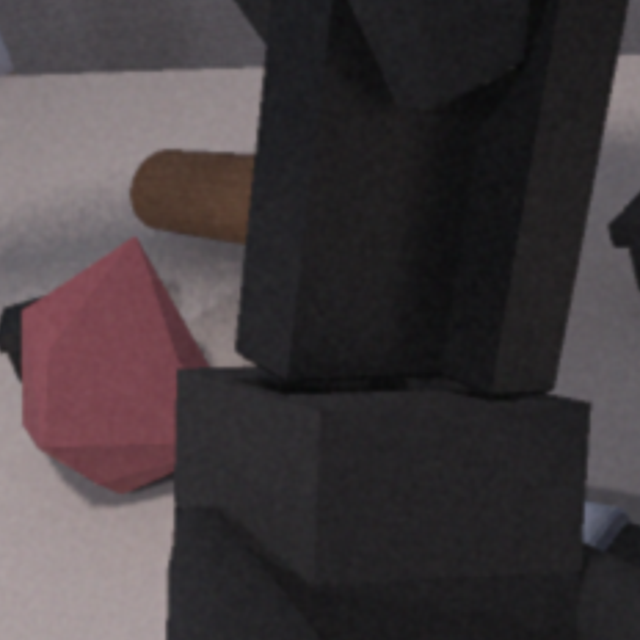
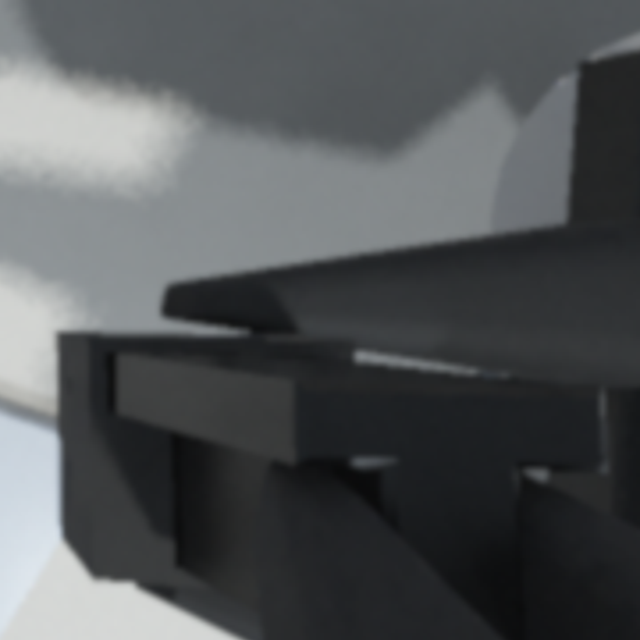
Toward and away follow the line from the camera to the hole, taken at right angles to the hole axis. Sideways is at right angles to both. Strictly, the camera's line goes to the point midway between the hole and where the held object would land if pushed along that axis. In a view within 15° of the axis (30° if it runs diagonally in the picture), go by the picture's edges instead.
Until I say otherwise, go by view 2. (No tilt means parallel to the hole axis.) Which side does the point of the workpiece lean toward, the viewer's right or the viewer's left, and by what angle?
The viewer's left, 9.3°
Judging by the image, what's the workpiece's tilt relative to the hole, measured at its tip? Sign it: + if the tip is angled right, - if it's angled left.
-9.3°
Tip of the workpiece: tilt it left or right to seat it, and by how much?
Right by 9.3°
